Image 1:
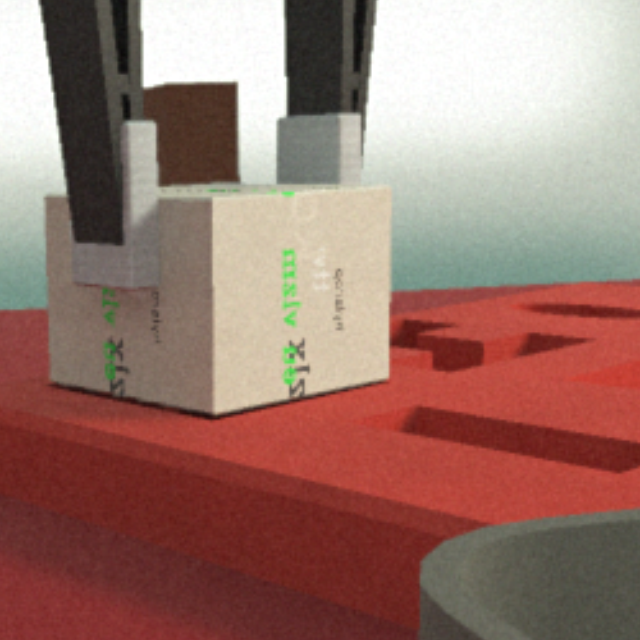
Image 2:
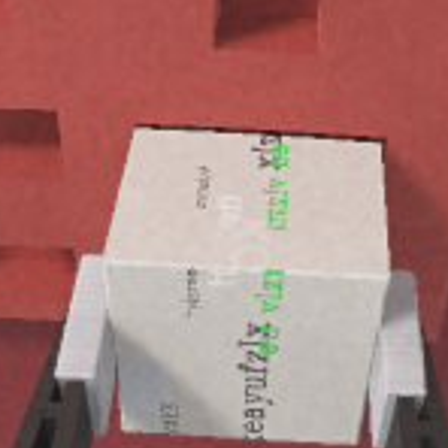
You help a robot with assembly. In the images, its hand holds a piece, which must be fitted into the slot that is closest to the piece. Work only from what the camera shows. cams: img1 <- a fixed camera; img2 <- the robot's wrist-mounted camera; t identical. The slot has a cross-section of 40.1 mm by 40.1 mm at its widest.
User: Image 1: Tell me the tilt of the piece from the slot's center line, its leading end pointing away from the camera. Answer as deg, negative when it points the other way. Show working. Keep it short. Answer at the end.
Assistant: If it were straight, the piece would be seen about 79° from end-on
It's seen about 80° from end-on
Its rear end leans 80 - 79 = 1° farther from the camera, so its leading end points closer to the camera
So: -1

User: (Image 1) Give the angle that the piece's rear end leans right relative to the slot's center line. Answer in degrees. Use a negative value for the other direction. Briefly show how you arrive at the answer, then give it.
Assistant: Leading end at x=216, y=381
30 mm back along its center line: x=215, y=196
If it were straight, that would be at x=214, y=197
The difference has a component of 0.9 px right
At about 6.3 px/mm, that's 0.9 / 6.3 = 0.1 mm
Its rear end leans asin(0.1 / 30) = 0° that way
So: 0

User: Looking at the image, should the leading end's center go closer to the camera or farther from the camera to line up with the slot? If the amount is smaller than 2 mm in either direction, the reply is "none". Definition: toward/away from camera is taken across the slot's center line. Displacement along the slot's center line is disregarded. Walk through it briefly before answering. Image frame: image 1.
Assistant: Image 1: leading end at x=216, y=381, slot at x=214, y=383
Image 2: leading end at x=253, y=225, slot at x=255, y=224
Let g be the gap along the axis, d the offset away from image 1's camera, and s the offset to the right in image 1
s ≈ 0.4 mm
In image 1 it looks 0.3 mm out along the axis: 0.98 g + 0.19 d = 0.3
In image 2 it looks -0.5 mm across the axis (right is positive): -0.68 d - 0.73 s = -0.5
Solving: g = 0.2 mm, d = 0.3 mm
So: none
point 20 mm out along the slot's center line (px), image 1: x=212, y=261
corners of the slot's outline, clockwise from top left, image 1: x=43, y=385, x=216, y=354, x=391, y=381, x=211, y=420
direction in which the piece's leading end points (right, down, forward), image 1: [0.03, 0.98, 0.19]
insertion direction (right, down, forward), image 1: [0.03, 0.98, 0.19]
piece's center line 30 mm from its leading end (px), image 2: x=242, y=357
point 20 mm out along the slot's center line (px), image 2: x=250, y=308
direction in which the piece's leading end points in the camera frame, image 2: [0.01, -0.76, 0.65]
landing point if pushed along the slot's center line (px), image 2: x=253, y=224
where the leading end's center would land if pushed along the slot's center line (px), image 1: x=216, y=383

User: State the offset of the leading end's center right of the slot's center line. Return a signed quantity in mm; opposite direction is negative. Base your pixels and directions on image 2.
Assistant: -0.5
